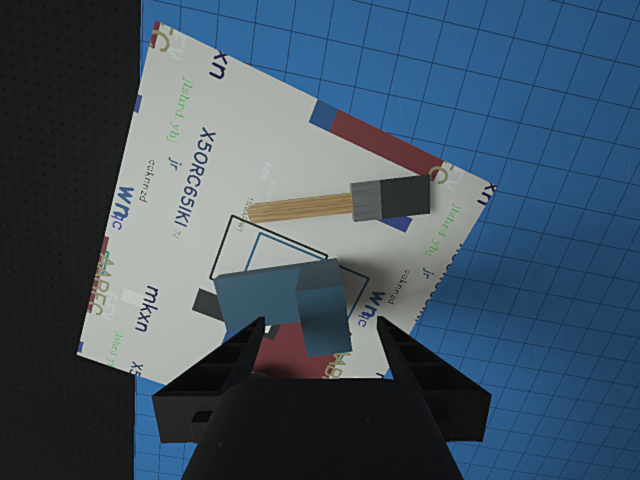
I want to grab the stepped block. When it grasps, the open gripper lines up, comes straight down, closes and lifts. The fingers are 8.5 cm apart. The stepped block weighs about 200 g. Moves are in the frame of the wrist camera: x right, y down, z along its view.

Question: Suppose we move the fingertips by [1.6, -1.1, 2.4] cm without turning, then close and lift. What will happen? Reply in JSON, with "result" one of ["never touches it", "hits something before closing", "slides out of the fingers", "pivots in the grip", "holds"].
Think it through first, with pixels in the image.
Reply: Open fingertips: [290, 300] and [388, 299]
Their height above the table: 4.4 cm
Way in: clear.
The fingers overlap it by 2.4 cm from their tips.
Width at the pads: 3.6 cm
Once gripped, the pads press on it head-on.
Weight: about 200 g
Center of mass: [301, 299], 2.2 cm horizontally from the middle of where it's gripped
The pads can hold that.
Answer: {"result": "holds"}

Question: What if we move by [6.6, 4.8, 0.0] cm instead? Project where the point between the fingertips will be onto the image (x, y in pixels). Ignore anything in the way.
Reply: [407, 385]

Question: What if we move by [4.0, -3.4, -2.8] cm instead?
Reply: [383, 284]

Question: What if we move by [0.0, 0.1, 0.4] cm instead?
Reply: [320, 322]

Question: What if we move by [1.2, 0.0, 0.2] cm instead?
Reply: [336, 321]

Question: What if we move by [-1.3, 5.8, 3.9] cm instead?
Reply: [306, 369]

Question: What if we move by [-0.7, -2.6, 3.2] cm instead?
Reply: [313, 281]

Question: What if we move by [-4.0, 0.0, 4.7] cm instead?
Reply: [279, 305]
